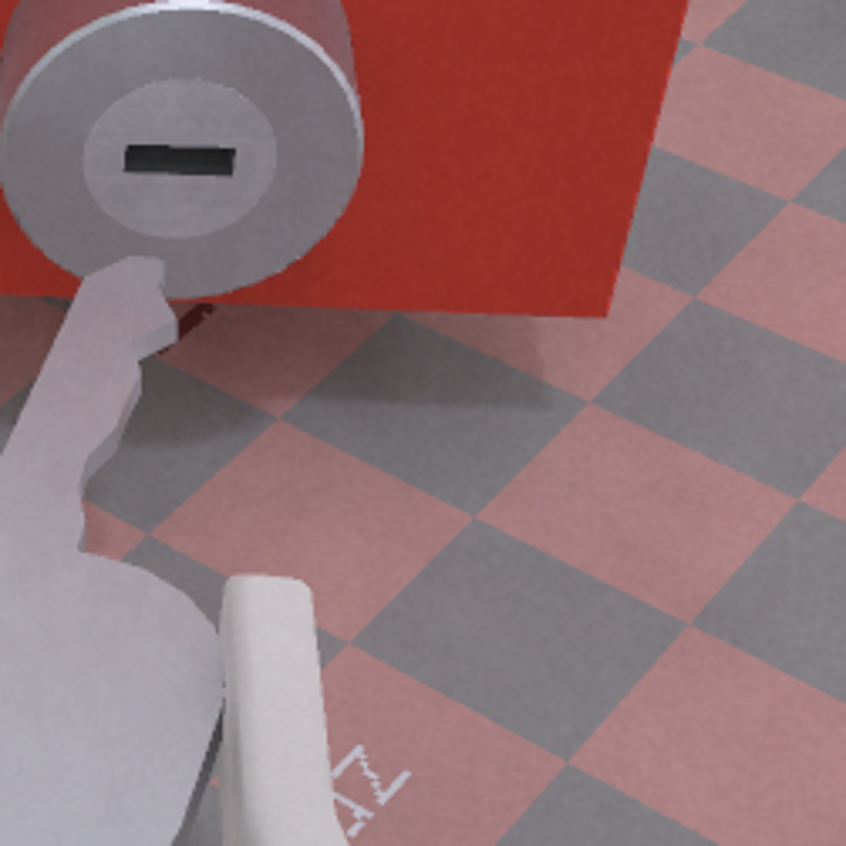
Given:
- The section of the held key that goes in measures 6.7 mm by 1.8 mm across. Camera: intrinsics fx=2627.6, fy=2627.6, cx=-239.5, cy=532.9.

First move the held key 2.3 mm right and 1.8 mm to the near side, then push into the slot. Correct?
No. Swing the held key's tail end 16 degrees right, pivoting on its tip. Turn it 5 degrees clockwise, as seen from its tail end. Then make that move, and slide it straight in.
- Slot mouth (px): [179, 160]
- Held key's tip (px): [148, 268]
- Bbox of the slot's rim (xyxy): [123, 143, 236, 176]
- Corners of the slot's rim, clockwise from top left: [126, 143], [236, 147], [232, 176], [123, 172]
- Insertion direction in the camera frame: [0.08, -0.68, 0.73]
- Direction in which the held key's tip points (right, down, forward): [0.36, -0.65, 0.67]
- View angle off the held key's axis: 39 degrees
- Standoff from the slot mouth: 9.2 mm
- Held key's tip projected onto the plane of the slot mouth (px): [145, 184]
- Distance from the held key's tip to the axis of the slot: 3.0 mm
